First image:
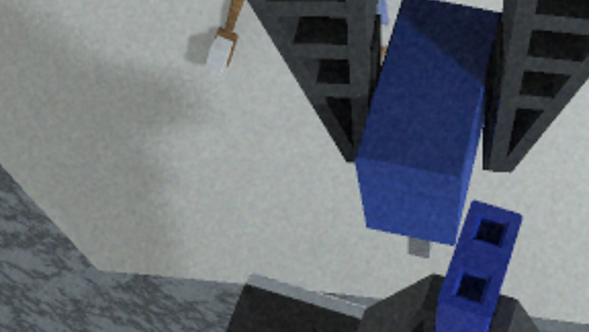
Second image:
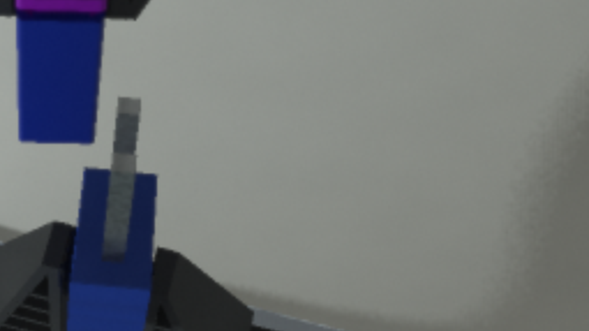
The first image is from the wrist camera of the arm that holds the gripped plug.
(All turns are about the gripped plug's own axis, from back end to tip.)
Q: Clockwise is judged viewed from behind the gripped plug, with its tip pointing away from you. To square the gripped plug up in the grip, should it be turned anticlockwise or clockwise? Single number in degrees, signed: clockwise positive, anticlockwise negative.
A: -10

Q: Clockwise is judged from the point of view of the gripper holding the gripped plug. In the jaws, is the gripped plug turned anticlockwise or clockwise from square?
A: clockwise

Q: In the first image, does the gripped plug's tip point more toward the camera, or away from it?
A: away

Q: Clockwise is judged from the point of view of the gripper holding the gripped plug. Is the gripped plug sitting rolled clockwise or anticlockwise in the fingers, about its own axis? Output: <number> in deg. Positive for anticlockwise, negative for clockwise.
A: -10
